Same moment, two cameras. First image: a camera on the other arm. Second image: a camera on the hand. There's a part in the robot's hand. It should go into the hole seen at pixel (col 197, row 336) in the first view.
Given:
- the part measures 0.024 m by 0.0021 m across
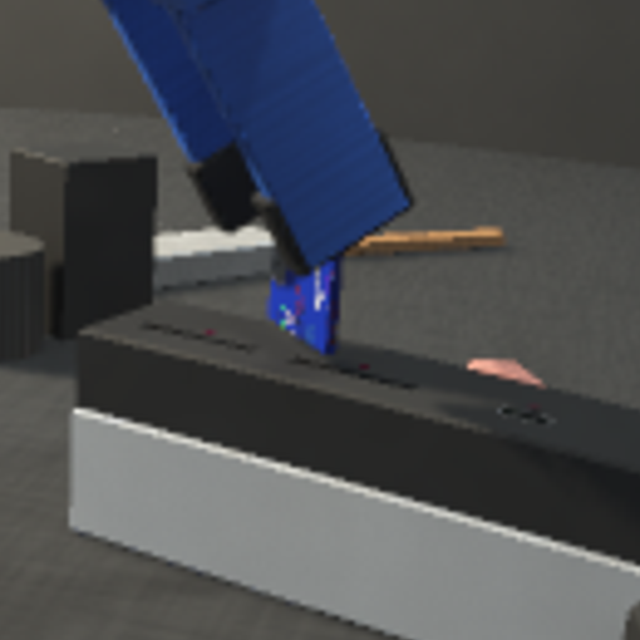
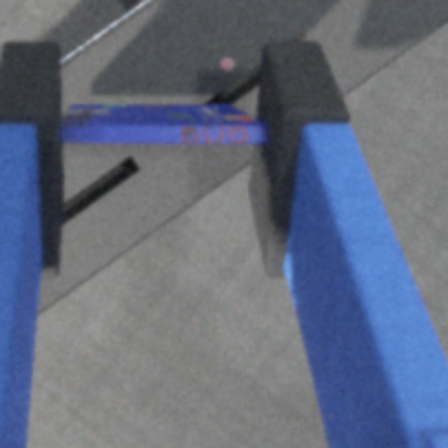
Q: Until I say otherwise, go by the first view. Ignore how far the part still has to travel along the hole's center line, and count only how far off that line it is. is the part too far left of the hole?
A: no
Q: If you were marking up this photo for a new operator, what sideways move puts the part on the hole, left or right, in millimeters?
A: Left, 18.9 mm
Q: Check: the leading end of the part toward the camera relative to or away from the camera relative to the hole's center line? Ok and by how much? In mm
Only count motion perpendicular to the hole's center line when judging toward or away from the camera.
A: Toward, 4.7 mm
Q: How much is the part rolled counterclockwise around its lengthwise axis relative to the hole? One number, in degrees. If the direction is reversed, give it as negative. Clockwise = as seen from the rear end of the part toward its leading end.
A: -35
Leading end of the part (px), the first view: (300,335)
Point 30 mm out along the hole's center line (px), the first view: (205,178)
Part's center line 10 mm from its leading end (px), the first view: (304,282)
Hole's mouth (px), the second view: (70,209)
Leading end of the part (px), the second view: (151,111)
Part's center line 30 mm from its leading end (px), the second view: (162,132)
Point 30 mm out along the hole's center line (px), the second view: (58,257)
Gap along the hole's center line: 3.0 mm
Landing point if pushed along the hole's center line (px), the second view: (150,109)
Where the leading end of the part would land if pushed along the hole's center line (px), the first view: (299,351)
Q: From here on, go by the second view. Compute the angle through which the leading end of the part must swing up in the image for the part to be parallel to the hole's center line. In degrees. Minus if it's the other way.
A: 0
